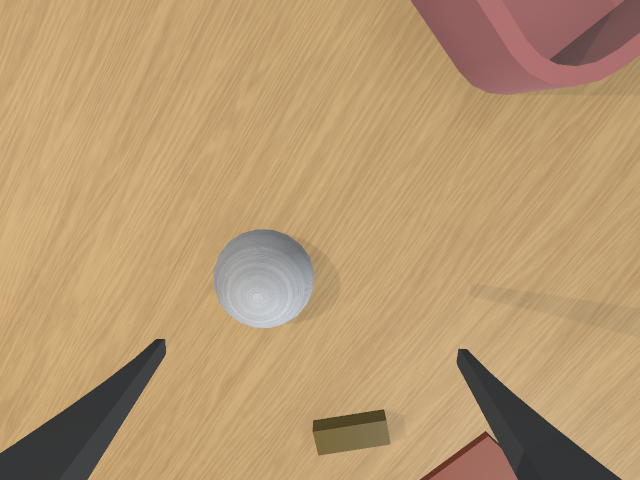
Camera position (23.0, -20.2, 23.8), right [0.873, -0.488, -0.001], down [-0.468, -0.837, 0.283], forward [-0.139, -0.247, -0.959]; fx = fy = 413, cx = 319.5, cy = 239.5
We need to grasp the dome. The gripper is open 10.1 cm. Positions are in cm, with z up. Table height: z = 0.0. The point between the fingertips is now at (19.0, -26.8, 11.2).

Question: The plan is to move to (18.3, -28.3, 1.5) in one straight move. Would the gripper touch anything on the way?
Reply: Yes
